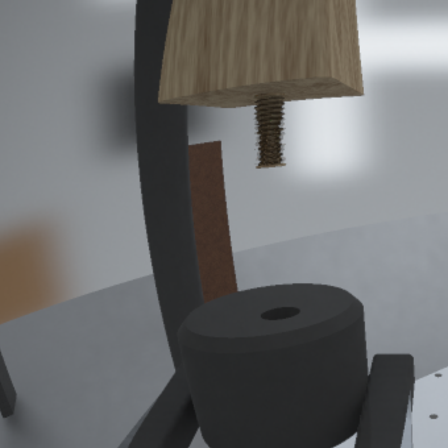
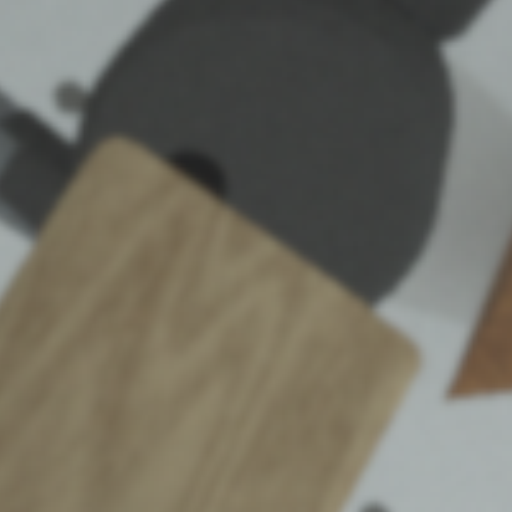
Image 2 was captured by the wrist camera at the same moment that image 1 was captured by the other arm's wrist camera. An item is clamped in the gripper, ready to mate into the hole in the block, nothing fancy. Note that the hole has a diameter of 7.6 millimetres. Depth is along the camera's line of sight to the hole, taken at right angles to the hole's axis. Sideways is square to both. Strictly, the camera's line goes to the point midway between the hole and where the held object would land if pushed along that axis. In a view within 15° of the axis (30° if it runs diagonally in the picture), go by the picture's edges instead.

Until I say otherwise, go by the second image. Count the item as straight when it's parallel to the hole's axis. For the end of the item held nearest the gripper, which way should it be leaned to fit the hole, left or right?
right
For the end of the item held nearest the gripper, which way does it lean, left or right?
left
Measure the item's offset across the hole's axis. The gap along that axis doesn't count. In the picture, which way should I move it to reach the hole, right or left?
left
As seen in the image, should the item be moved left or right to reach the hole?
Left
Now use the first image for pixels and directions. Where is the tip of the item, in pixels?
(271, 167)
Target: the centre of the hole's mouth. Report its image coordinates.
(280, 313)
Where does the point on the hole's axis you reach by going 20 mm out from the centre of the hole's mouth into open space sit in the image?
(269, 204)
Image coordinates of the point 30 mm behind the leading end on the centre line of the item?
(270, 12)
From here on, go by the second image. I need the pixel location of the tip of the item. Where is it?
(206, 314)
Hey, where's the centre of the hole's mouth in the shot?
(189, 186)
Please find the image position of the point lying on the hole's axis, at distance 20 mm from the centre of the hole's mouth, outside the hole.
(148, 260)
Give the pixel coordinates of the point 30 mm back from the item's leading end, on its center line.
(118, 479)
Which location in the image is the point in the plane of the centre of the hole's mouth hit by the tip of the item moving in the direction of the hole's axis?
(253, 208)
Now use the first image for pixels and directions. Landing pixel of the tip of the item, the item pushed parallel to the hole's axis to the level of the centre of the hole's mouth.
(282, 303)
